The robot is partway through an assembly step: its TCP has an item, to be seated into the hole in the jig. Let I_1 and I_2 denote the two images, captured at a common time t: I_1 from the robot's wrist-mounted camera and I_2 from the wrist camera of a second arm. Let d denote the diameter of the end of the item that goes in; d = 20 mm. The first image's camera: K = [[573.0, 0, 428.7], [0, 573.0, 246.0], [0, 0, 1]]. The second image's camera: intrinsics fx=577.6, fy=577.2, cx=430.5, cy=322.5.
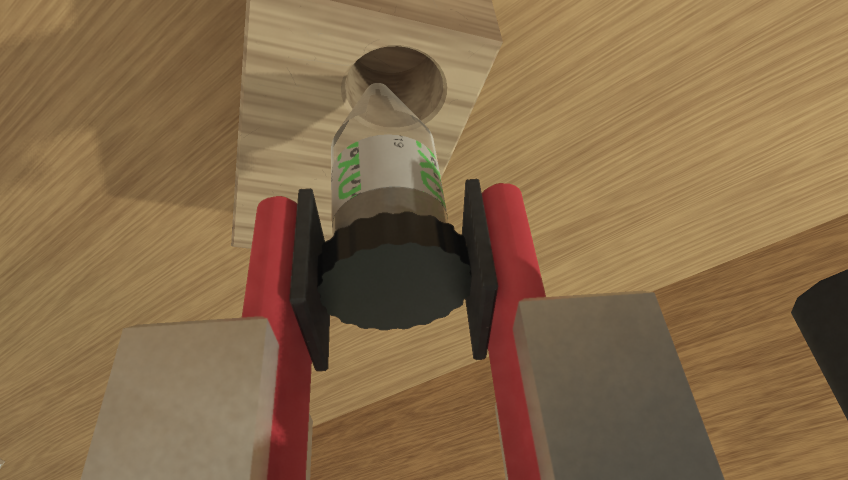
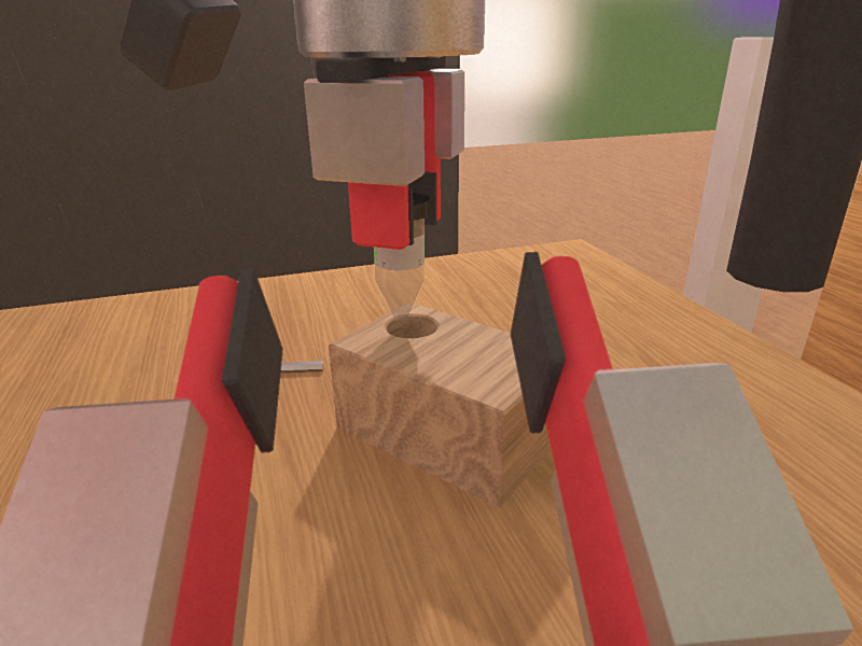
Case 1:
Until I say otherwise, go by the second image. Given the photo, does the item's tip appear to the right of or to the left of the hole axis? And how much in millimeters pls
Left, 4.6 mm
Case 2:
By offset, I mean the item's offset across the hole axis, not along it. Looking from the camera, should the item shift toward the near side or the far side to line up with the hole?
Far side
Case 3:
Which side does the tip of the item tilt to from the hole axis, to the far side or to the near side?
Near side
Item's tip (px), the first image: (377, 92)
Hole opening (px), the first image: (394, 91)
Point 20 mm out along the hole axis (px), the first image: (398, 154)
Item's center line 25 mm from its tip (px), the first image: (385, 177)
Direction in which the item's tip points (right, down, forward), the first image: [-0.11, -0.79, 0.60]
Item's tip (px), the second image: (400, 318)
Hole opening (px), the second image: (411, 325)
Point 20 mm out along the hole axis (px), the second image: (410, 282)
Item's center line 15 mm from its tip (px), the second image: (399, 285)
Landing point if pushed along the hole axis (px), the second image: (401, 328)
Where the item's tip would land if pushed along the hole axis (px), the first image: (377, 79)
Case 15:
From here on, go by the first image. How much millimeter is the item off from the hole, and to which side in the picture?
3.7 mm to the left
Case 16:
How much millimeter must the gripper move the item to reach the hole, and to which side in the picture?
3.7 mm to the right
